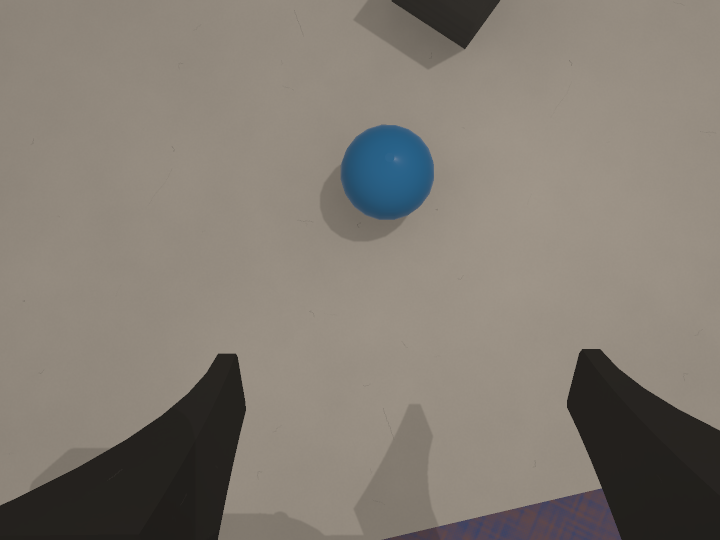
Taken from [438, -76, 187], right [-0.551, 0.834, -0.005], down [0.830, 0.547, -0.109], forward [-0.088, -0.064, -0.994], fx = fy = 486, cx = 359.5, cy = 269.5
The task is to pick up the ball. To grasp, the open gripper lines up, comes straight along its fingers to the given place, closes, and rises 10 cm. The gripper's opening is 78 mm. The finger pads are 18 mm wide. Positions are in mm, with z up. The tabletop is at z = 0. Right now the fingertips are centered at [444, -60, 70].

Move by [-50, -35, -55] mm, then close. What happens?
It's held firmly, and lifts cleanly.

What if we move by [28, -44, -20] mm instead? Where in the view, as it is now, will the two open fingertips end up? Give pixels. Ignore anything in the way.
[73, 367] and [353, 364]

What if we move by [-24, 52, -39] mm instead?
[453, 394] and [703, 391]
